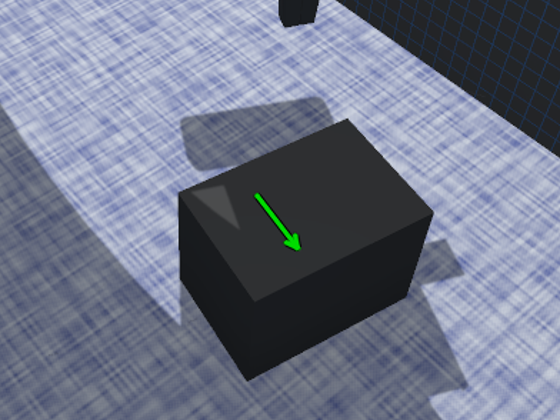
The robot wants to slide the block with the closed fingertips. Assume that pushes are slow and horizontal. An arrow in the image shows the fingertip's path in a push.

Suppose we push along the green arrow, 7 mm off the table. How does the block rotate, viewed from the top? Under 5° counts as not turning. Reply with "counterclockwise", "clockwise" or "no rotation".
clockwise
